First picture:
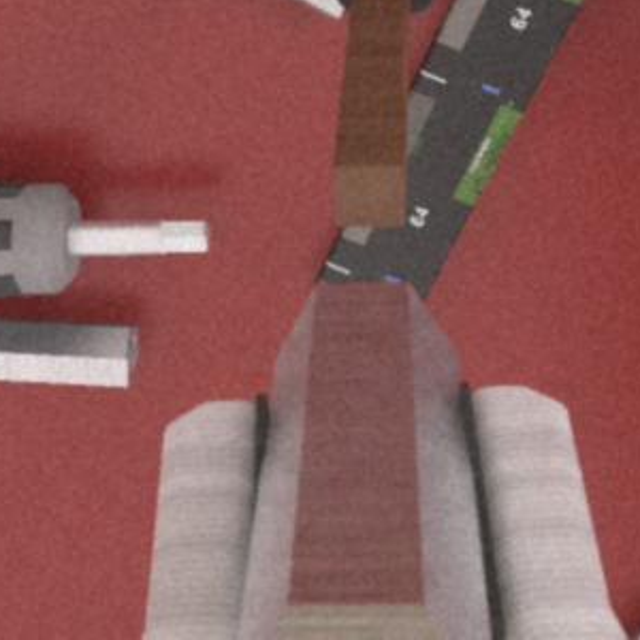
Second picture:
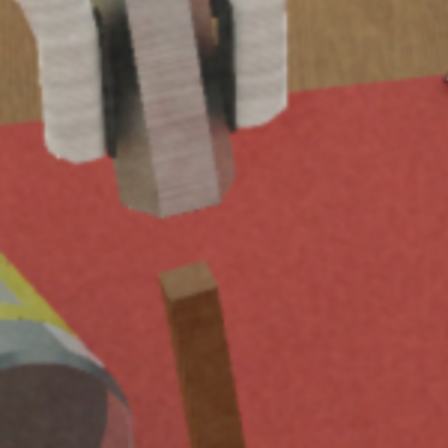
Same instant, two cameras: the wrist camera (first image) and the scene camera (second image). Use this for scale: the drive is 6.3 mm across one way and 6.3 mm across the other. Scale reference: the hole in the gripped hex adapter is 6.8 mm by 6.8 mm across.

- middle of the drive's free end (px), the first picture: (368, 197)
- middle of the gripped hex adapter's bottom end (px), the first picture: (366, 354)
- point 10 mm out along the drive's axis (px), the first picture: (364, 261)
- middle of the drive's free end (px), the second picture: (187, 280)
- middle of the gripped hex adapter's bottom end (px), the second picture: (179, 192)
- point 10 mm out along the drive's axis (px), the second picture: (176, 217)
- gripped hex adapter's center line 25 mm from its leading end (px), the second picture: (148, 7)
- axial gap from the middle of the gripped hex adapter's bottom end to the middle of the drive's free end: 16.7 mm
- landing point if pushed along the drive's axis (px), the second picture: (198, 298)
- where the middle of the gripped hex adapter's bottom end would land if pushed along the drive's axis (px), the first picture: (373, 237)
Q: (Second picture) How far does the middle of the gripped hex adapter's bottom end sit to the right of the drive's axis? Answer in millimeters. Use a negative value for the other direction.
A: 0.9
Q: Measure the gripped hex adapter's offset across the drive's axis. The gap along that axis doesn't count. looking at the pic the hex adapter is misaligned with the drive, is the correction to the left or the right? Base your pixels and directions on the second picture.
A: to the left
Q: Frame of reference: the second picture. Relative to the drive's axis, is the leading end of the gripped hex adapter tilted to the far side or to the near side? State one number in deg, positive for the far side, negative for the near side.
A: -9.9
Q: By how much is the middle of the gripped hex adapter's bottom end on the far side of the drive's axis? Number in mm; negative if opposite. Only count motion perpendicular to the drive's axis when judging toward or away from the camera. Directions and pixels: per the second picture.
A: -4.2
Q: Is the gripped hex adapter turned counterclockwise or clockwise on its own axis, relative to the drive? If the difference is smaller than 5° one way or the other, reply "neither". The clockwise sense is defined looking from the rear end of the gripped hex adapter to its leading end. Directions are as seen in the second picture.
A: neither
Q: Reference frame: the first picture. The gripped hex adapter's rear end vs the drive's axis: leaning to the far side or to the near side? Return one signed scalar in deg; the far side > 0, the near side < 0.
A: -9.8
